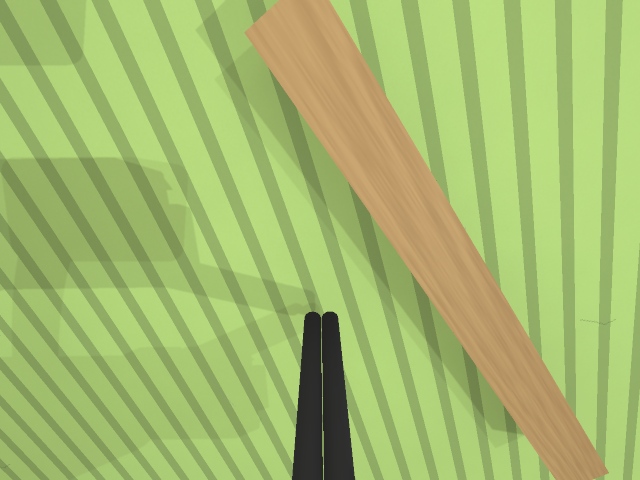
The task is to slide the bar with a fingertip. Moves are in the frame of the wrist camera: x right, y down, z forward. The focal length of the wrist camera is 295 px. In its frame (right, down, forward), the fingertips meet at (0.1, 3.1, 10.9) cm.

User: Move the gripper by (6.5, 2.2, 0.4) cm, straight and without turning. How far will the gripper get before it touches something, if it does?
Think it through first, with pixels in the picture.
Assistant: Path of the gripper's tip: (321, 323) to (490, 378)
Height above the table: 1.0 cm to 1.5 cm
After 5.3 cm, a finger hits the bar at (485, 378).
Answer: About 5.3 cm
